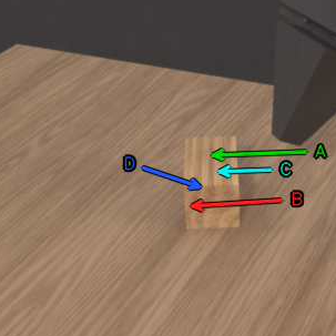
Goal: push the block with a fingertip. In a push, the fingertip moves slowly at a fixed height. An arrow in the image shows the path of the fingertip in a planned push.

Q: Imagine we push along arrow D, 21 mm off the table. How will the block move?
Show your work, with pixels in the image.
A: The push goes from (143, 167) to (199, 186).
In the image, it goes mostly right.
The center of mass is at (211, 180). Projected to the push's height, it's at (211, 172).
The push's line passes below the center of mass.
Pushing right, below the center of mass, turns it counterclockwise.
Answer: It slides, and turns counterclockwise by about 25° (seen from above).
